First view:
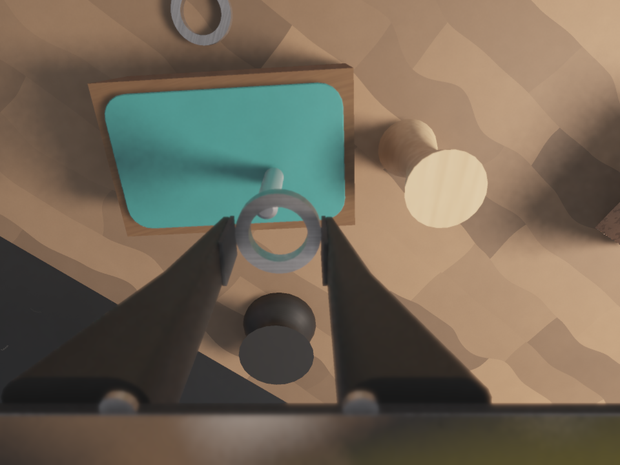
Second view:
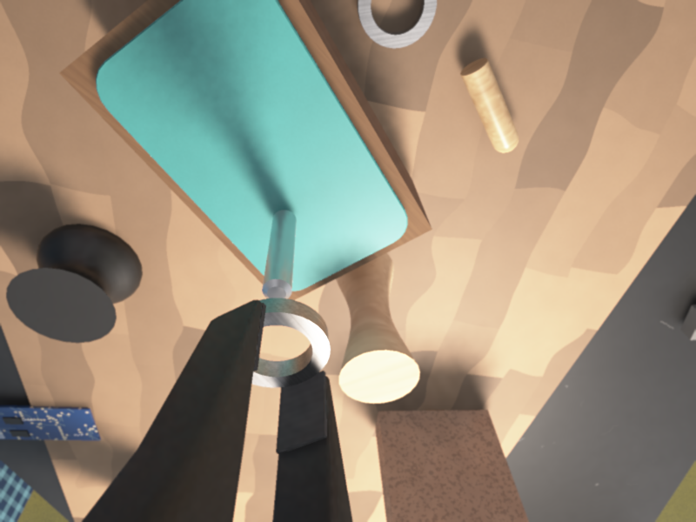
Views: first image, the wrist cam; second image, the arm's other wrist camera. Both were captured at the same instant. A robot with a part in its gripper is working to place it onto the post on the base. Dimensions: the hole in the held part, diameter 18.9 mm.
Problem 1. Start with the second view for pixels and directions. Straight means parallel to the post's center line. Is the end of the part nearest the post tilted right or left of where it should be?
left

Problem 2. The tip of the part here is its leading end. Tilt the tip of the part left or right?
Right

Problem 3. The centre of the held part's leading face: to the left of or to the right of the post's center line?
Right

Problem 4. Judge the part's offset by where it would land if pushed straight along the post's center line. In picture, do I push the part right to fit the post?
No

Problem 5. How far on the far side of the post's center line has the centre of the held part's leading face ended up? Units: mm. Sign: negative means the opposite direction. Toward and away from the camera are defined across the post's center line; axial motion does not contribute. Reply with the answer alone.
5.9

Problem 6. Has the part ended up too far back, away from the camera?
Yes

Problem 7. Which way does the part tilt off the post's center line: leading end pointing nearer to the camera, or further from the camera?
Further

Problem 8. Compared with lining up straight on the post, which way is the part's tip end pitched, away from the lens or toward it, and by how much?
Away from the lens, 2°
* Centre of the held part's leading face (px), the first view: [279, 228]
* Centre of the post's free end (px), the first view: [265, 209]
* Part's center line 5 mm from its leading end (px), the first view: [278, 234]
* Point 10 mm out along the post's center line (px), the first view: [262, 220]
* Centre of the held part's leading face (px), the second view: [277, 336]
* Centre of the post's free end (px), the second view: [276, 294]
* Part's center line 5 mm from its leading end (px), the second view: [276, 350]
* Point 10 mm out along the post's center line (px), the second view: [273, 319]
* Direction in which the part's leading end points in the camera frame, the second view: [-0.09, -0.57, 0.81]
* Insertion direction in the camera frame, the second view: [-0.06, -0.59, 0.80]
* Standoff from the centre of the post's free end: 10.5 mm
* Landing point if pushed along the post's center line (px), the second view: [279, 309]
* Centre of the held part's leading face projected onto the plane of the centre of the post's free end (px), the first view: [281, 216]

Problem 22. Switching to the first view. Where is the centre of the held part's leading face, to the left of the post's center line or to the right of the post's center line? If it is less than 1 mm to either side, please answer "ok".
Right

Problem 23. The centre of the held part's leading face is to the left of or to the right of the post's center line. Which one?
Right
